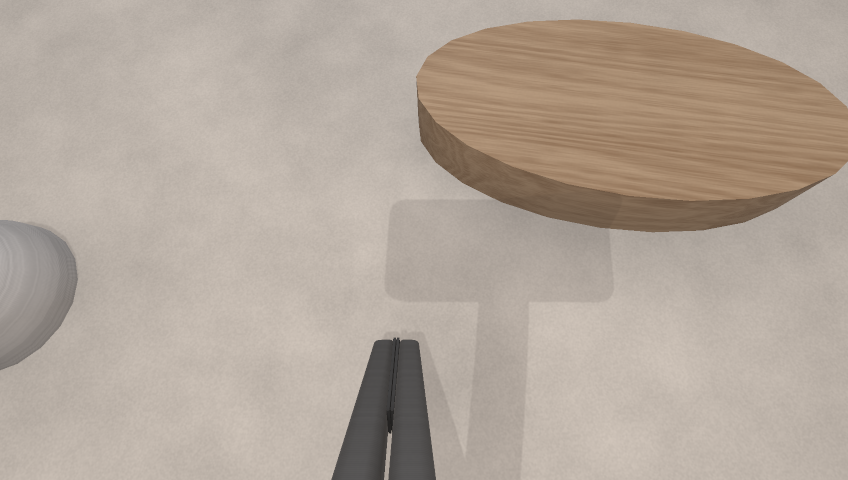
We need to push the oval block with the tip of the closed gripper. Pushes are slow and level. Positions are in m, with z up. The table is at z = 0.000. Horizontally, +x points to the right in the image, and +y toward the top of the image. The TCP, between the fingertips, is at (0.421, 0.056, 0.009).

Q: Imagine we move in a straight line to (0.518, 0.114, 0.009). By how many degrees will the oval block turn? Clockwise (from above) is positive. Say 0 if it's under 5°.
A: -23

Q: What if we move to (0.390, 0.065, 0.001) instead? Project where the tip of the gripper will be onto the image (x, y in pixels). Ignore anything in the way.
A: (297, 321)

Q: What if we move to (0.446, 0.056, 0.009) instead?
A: (483, 348)
